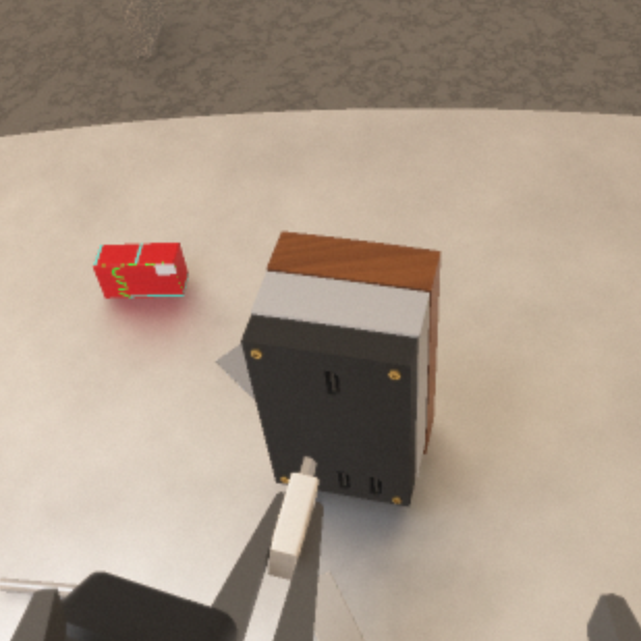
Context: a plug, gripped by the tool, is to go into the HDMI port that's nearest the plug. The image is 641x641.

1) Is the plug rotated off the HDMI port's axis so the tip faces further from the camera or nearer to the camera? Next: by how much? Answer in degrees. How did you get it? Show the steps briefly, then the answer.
If it were straight, the plug would be seen about 61° from end-on
It's seen about 57° from end-on
Its rear end leans 61 - 57 = 4° nearer to the camera, so its tip points further from the camera
Answer: 4° further

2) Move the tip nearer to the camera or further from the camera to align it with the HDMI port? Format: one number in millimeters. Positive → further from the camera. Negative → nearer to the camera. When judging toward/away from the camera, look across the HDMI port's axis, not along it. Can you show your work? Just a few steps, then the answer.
Tip at [309, 468], HDMI port at [332, 383]
Gap along the axis ≈ 34.7 mm
Pushed straight in, it lands at [332, 390]
Its miss has a component of 6.8 px further from the camera
Scale that way ≈ 1.51 px/mm
Offset = 6.8 / 1.51 = 4.5 mm
Answer: -4.5

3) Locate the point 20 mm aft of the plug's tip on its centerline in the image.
[296, 515]

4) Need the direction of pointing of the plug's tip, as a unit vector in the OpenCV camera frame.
[0.21, -0.82, 0.53]

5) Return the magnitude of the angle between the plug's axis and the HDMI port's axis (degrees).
4
